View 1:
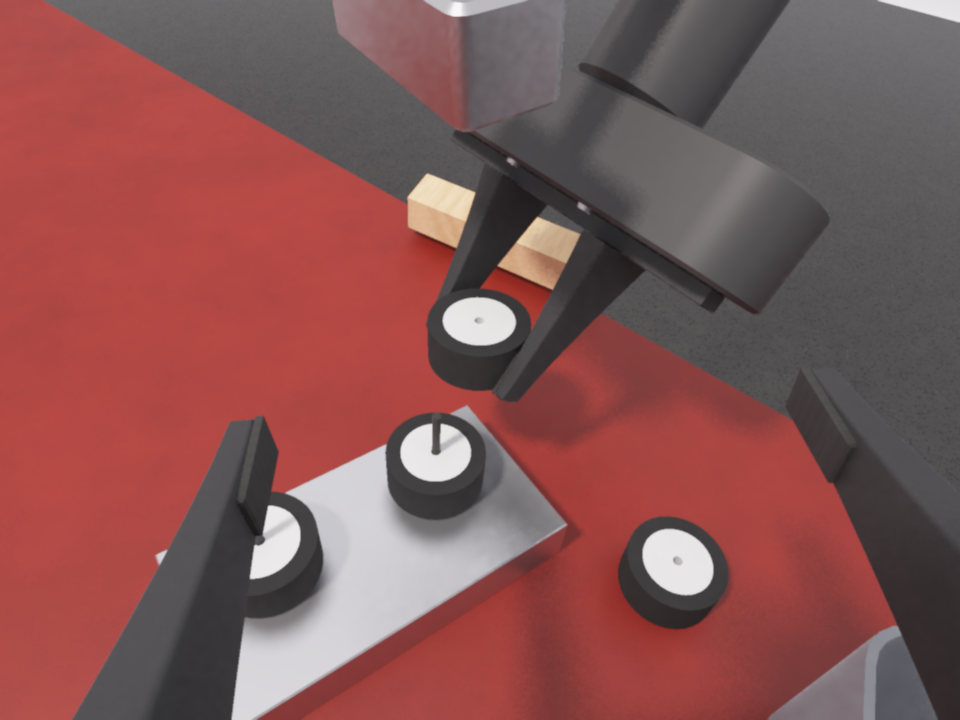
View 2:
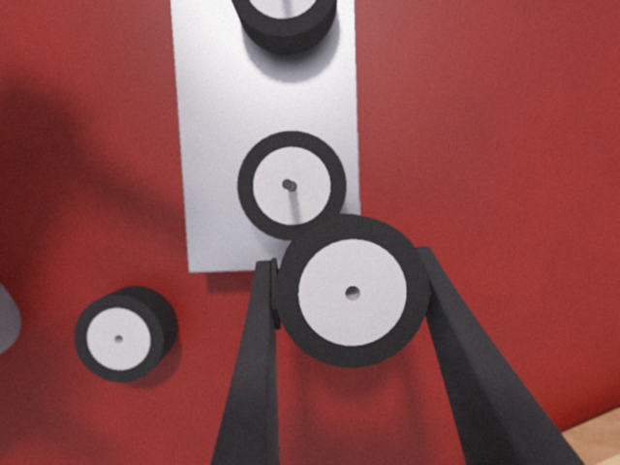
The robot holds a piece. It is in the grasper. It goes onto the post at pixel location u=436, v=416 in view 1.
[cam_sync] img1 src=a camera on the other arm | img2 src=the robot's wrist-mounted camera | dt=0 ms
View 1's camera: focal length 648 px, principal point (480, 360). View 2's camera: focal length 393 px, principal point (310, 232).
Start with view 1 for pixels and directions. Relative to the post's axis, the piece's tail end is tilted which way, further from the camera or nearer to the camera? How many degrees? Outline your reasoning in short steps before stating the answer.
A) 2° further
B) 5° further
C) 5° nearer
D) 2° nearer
If it were straight, the piece would be seen about 44° from end-on
It's seen about 46° from end-on
Its tail end leans 46 - 44 = 2° further from the camera, so its leading end points nearer to the camera
Answer: A
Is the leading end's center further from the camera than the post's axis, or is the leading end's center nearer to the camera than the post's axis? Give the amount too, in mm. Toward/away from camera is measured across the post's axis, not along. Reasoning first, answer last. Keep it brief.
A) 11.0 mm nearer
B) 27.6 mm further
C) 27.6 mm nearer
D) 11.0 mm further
Leading end at (477, 356), post at (436, 416)
Gap along the axis ≈ 1.7 mm
Pushed straight on, it lands at (477, 359)
Its miss has a component of 58.7 px further from the camera
Scale that way ≈ 2.13 px/mm
Offset = 58.7 / 2.13 = 27.6 mm
Answer: B
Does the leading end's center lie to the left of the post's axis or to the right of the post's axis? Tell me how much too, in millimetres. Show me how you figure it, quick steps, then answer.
Leading end at (477, 356), post at (436, 416)
Gap along the axis ≈ 1.7 mm
Pushed straight on, it lands at (477, 359)
Its miss has a component of 37.3 px to the right
Scale that way ≈ 2.84 px/mm
Offset = 37.3 / 2.84 = 13.1 mm
Answer: 13.1 mm right
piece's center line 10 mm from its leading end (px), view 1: (478, 336)
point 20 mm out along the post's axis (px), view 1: (437, 376)
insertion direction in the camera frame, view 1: [-0.06, 0.69, 0.72]
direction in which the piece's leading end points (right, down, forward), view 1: [-0.04, 0.72, 0.70]
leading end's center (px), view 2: (344, 278)
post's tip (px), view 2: (287, 184)
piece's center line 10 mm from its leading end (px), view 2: (348, 286)
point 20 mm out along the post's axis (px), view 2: (280, 181)
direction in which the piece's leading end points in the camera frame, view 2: [-0.03, -0.08, 1.00]
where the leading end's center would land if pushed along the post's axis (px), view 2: (343, 277)
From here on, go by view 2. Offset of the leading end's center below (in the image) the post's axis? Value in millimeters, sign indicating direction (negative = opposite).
26.1
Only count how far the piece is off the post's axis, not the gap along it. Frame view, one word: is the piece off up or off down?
down
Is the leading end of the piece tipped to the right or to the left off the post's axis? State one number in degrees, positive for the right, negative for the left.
-2
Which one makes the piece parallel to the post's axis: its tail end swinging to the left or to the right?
left
